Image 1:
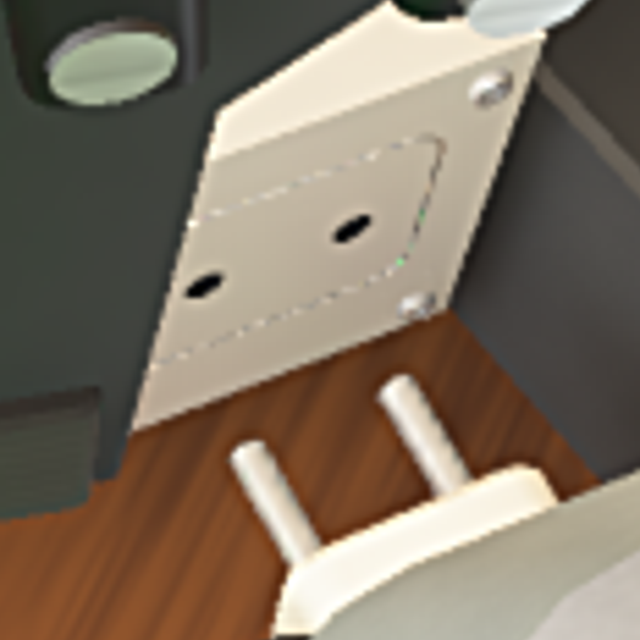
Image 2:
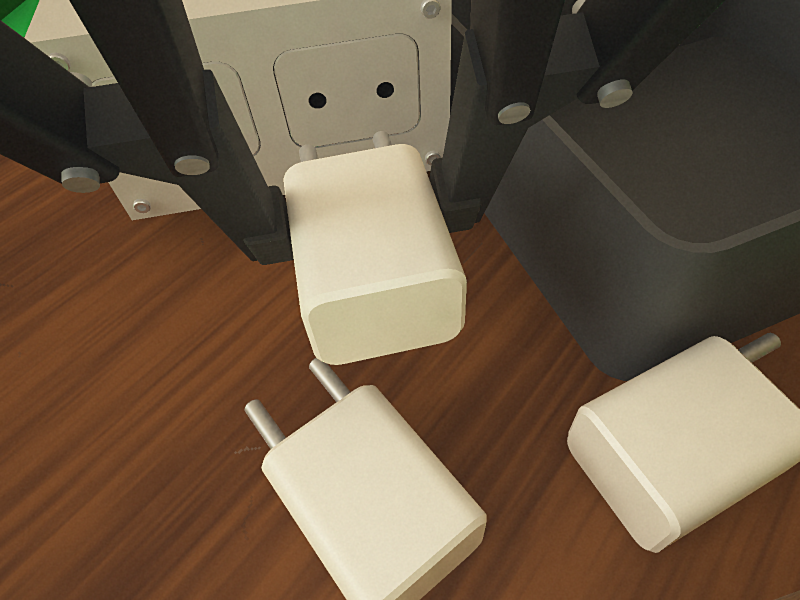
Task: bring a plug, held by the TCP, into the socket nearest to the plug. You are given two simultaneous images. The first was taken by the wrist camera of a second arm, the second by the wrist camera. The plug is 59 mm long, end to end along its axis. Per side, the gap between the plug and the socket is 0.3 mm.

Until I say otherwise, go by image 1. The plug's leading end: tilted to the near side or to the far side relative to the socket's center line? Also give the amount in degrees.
far side, 1°

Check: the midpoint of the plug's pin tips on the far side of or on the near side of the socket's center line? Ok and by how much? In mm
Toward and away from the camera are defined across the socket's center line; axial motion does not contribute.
near side, 1.5 mm

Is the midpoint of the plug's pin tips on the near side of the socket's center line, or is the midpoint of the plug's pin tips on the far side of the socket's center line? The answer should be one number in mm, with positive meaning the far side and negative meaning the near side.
-1.5

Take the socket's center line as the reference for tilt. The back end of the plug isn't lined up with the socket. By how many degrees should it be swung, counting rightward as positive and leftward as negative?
-2°

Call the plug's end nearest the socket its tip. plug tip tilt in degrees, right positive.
-2

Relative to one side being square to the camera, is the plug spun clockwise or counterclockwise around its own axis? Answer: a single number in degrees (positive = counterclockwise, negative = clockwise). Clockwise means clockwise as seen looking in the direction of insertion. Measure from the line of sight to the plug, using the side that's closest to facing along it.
-20

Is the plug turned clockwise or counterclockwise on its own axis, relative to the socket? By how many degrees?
0°
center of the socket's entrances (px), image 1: (278, 257)
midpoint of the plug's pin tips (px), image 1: (319, 416)
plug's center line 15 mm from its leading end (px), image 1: (382, 525)
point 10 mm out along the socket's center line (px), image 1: (315, 328)
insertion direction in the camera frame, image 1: [-0.40, -0.87, 0.28]
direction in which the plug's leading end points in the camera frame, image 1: [-0.43, -0.85, 0.30]
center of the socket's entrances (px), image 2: (351, 95)
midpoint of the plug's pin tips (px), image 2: (344, 143)
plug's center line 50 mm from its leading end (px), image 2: (380, 290)
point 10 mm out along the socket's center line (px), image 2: (356, 116)
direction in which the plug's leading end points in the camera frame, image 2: [-0.21, -0.77, 0.60]
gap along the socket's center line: 20.3 mm
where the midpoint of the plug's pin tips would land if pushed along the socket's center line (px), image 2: (335, 97)
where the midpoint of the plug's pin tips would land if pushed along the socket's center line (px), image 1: (243, 270)
